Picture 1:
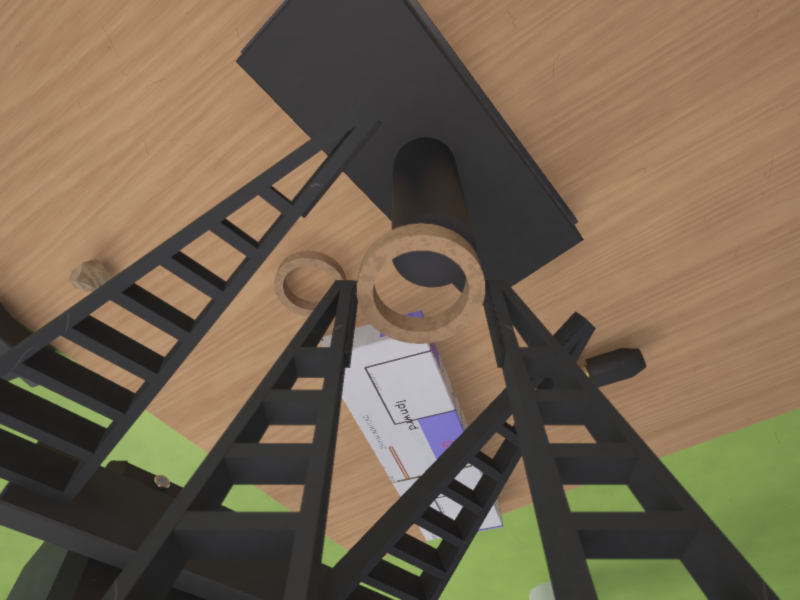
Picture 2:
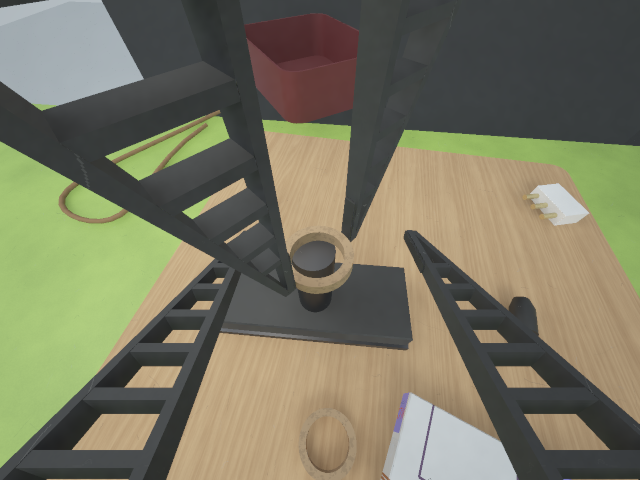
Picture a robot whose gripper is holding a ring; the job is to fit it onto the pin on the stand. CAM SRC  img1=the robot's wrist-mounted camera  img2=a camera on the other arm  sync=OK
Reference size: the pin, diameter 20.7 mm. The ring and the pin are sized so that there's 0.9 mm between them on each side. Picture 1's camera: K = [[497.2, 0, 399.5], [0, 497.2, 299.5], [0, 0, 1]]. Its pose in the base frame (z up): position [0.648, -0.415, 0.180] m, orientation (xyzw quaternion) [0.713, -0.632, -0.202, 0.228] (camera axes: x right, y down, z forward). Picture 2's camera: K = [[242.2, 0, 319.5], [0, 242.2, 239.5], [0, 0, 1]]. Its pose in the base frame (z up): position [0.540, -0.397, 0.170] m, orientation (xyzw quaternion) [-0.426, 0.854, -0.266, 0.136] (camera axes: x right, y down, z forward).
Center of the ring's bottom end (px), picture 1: (419, 279)
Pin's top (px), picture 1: (433, 251)
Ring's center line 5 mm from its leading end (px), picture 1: (420, 290)
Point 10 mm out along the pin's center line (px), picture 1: (436, 274)
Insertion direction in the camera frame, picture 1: [0.00, -0.58, 0.81]
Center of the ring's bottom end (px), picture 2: (317, 261)
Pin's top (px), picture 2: (313, 250)
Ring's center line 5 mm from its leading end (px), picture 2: (317, 255)
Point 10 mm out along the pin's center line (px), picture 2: (312, 238)
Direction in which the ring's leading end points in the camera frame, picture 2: [0.03, 0.60, 0.80]
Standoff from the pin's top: 2 mm
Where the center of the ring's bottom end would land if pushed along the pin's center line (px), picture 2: (317, 264)
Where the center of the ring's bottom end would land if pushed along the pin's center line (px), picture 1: (419, 274)
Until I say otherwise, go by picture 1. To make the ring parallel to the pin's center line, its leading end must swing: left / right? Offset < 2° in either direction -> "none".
none
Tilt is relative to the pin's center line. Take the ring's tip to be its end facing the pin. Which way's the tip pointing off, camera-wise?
Away from the camera.
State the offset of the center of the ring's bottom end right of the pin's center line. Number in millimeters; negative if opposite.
-4
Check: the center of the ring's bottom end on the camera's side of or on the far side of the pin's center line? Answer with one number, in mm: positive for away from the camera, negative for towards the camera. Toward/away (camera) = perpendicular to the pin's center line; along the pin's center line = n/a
6
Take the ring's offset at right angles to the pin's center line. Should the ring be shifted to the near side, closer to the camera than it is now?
Yes
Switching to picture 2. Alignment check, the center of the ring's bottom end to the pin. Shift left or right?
Left
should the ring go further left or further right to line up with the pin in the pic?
further left
